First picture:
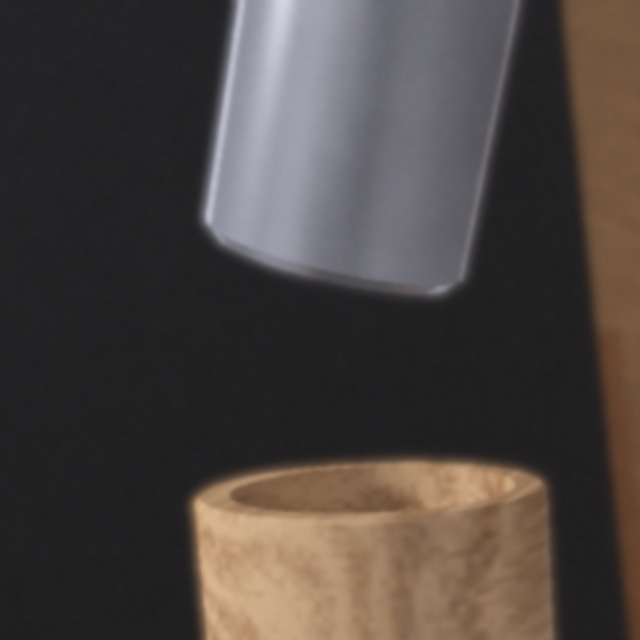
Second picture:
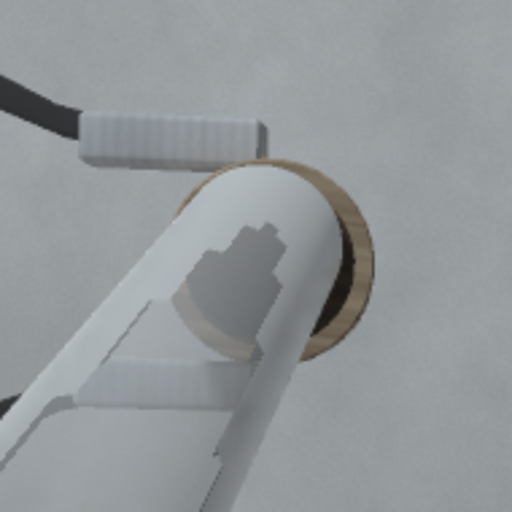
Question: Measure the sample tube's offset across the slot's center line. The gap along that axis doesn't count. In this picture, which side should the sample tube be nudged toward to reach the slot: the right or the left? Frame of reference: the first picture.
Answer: It should be nudged toward the right.

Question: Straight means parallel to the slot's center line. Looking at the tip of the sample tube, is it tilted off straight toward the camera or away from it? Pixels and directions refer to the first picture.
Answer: Away

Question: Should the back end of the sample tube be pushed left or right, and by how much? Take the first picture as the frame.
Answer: Left, 13°

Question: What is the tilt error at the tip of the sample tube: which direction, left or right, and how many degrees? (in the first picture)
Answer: Left, 13°
